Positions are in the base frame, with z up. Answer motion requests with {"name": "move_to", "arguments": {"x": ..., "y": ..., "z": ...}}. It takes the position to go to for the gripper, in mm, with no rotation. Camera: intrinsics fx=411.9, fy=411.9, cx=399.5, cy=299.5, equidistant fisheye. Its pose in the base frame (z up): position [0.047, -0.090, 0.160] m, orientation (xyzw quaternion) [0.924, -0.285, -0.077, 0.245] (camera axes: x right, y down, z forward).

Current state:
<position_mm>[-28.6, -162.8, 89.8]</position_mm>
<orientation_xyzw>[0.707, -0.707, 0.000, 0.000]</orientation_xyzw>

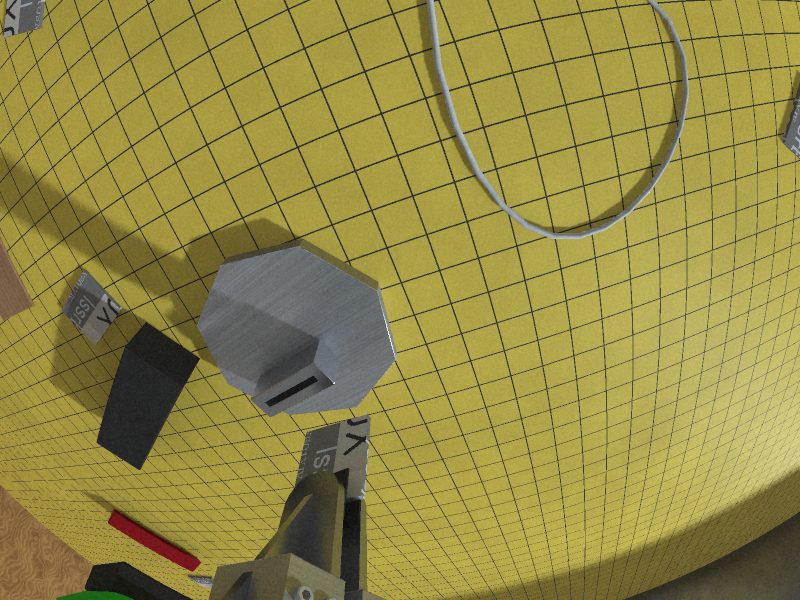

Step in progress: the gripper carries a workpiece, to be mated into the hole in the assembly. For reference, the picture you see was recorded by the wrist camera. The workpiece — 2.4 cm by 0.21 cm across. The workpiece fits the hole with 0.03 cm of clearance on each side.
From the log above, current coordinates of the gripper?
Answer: [-28.6, -162.8, 89.8]
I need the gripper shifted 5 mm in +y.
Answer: {"name": "move_to", "arguments": {"x": -28.6, "y": -157.8, "z": 89.8}}
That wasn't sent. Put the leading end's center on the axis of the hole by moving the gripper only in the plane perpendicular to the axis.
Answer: {"name": "move_to", "arguments": {"x": -41.2, "y": -149.1, "z": 89.8}}
